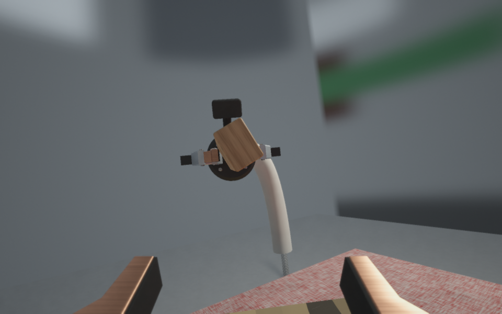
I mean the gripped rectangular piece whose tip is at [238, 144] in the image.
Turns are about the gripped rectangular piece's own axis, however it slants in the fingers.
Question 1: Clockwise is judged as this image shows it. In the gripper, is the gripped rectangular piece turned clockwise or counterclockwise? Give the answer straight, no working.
Counterclockwise

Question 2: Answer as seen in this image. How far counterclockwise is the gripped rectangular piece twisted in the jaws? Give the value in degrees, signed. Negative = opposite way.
26.5

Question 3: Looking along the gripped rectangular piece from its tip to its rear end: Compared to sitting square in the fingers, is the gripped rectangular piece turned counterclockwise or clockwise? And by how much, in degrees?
26.5° counterclockwise

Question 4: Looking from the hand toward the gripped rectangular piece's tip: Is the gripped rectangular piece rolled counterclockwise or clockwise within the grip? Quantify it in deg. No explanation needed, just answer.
26.5° clockwise
